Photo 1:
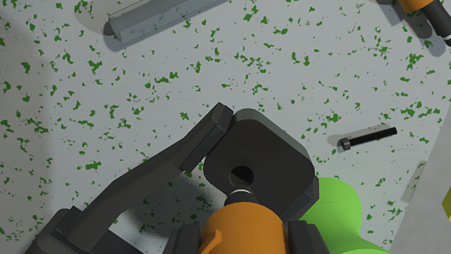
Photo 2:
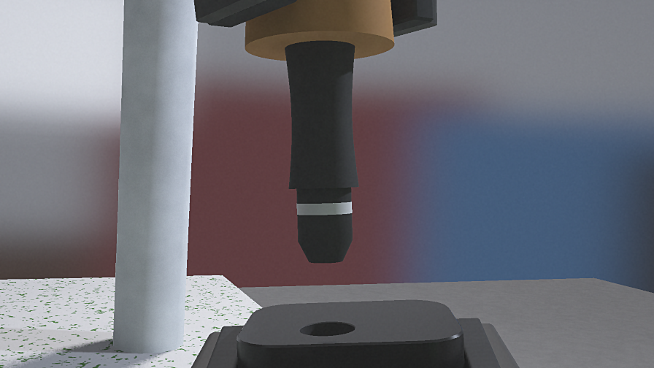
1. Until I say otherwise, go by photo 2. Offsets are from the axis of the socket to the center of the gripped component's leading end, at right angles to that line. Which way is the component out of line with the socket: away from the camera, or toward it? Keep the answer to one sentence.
It is out of line toward the camera.
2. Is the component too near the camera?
Yes
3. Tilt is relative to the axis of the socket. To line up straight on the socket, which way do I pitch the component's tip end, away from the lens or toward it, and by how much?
Away from the lens, 1.7°
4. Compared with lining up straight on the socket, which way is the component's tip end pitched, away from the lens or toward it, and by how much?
Toward the lens, 1.7°
